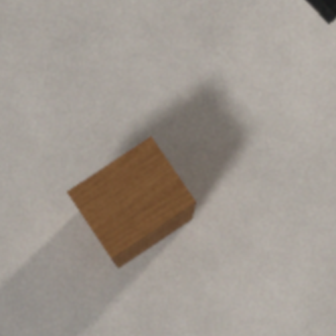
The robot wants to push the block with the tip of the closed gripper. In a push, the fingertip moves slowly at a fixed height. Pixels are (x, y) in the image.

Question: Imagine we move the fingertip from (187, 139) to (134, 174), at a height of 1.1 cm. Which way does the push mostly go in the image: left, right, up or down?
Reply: left

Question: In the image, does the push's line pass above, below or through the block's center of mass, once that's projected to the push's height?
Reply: Above it

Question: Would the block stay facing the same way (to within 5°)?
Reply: No
